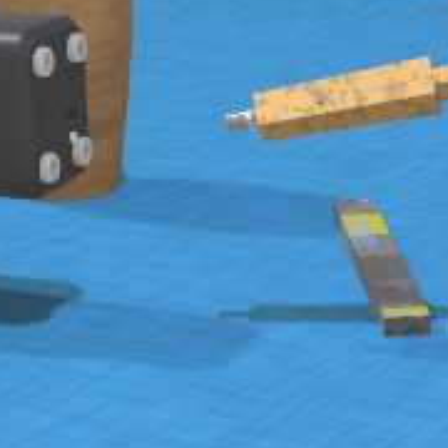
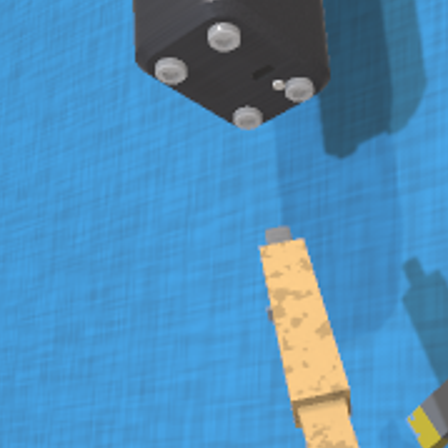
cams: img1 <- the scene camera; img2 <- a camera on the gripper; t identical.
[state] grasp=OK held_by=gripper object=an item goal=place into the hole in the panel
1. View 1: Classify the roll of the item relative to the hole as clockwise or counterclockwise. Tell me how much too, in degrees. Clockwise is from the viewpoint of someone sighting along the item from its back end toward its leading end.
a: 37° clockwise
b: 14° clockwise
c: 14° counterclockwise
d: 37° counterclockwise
a

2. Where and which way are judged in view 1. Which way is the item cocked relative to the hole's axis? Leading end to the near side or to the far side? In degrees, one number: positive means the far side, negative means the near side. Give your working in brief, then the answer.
If it were straight, the item would be seen about 66° from end-on
It's seen about 81° from end-on
Its back end leans 81 - 66 = 15° to the far side, so its leading end points to the near side
Final answer: -15
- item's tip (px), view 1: (227, 124)
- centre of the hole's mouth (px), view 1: (71, 115)
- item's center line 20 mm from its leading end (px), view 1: (346, 101)
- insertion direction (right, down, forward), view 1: [-0.89, -0.01, 0.46]
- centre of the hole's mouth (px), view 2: (263, 73)
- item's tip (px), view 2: (277, 231)
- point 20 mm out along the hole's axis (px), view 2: (272, 180)
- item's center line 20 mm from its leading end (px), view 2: (301, 327)
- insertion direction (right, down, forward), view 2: [-0.10, -0.95, 0.28]
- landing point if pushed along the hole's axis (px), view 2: (263, 72)
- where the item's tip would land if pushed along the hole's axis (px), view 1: (71, 114)

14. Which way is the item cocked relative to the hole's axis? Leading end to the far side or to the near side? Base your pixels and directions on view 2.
far side

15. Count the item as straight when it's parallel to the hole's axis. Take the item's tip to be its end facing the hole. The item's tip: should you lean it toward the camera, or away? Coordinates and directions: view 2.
toward
